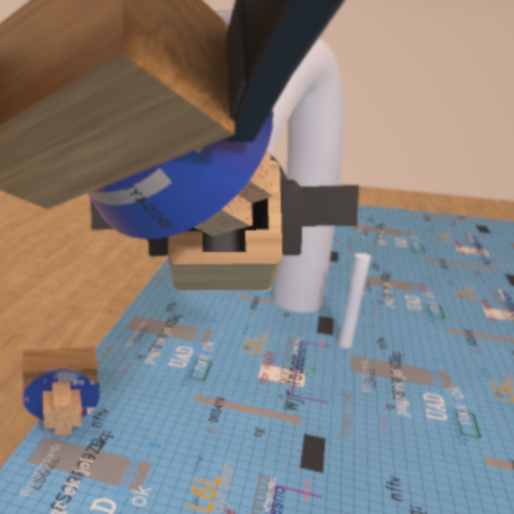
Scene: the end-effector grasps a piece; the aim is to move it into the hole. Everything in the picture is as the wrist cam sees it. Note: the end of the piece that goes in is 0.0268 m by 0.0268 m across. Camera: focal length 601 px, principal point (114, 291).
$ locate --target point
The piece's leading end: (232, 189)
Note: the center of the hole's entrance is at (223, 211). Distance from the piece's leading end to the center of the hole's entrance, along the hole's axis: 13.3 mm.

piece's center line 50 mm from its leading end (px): (116, 119)
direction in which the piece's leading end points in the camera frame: [0.69, 0.21, 0.70]
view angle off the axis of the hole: 24°
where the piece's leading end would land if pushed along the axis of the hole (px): (231, 208)
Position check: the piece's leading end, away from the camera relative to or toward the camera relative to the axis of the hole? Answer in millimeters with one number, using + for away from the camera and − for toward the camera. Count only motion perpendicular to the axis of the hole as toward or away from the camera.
1
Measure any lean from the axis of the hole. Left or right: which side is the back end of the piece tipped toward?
Left
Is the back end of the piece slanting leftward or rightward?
It slants leftward.
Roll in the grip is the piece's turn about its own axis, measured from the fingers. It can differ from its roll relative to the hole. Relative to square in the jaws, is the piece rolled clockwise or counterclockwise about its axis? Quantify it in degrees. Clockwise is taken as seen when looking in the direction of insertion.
0°
